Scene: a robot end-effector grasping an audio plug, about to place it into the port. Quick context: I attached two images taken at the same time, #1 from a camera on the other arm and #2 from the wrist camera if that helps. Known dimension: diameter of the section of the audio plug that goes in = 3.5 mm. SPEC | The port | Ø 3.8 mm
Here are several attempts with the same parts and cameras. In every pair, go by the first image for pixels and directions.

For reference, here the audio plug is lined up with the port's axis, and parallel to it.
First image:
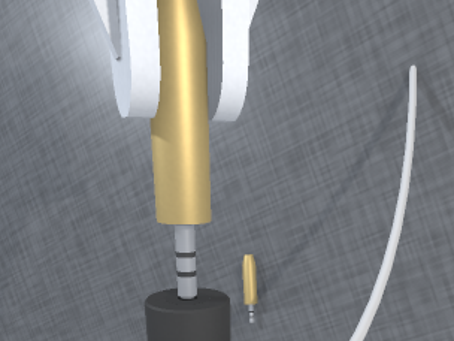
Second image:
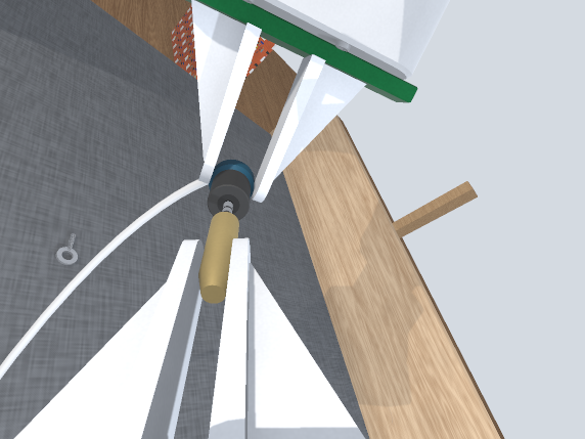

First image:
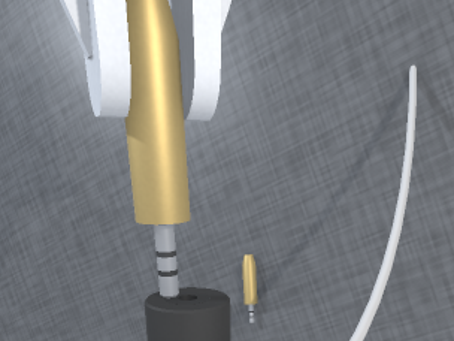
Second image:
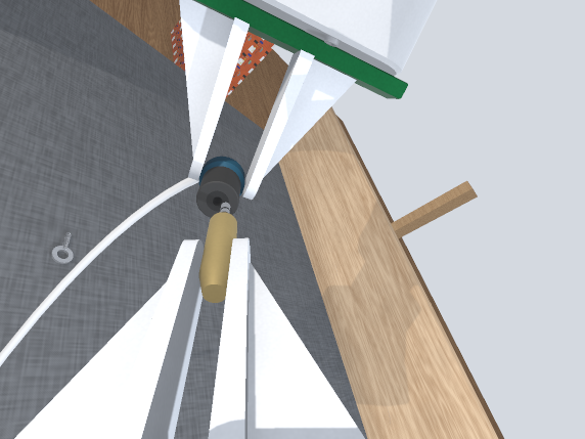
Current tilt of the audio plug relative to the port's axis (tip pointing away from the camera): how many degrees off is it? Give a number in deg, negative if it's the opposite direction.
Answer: 1
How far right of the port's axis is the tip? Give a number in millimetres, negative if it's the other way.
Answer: -3.3
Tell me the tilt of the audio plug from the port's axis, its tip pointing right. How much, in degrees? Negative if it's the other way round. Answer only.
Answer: 1
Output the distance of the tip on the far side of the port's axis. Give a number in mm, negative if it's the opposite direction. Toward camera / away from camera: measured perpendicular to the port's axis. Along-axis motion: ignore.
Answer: 1.1

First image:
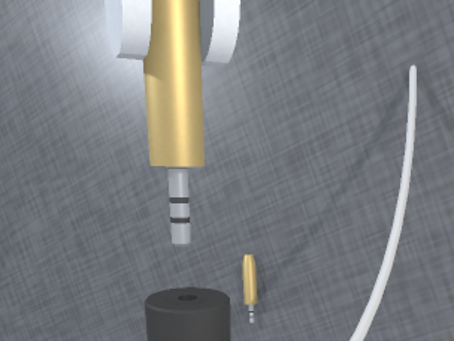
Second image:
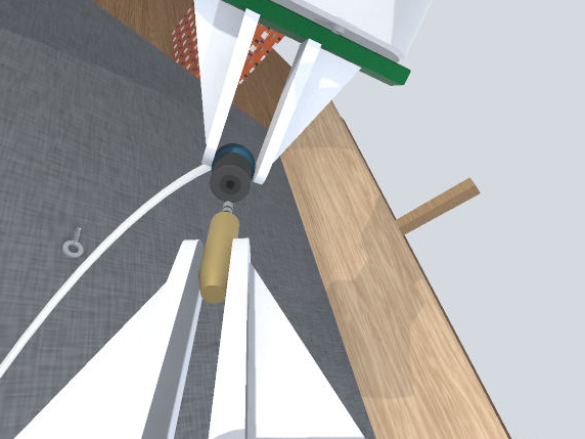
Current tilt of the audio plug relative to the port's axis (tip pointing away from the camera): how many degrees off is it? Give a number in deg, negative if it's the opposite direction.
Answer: 0
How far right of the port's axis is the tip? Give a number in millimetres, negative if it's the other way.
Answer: -0.7
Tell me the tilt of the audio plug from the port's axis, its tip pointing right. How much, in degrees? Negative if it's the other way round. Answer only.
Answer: 0
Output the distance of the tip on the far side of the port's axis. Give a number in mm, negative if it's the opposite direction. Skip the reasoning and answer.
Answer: 3.9

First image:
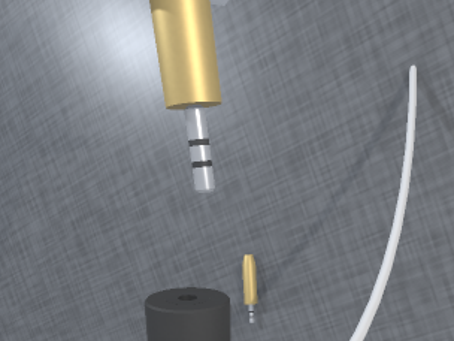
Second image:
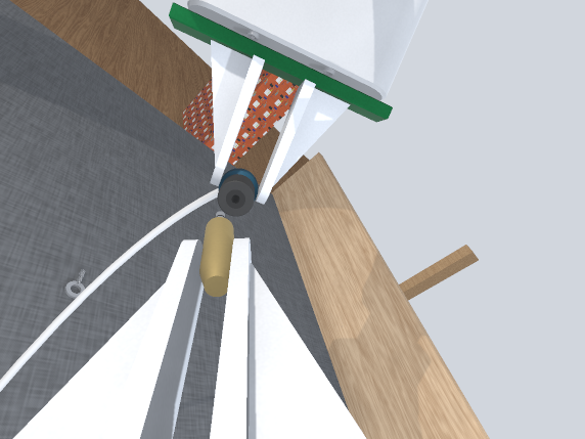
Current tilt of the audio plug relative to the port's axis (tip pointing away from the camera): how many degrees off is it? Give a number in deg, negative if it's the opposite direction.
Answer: -2
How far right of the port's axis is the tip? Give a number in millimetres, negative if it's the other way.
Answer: 4.0
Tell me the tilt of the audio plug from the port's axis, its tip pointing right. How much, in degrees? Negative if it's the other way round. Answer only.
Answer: 6
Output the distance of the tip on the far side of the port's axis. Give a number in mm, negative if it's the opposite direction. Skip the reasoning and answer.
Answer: 2.2
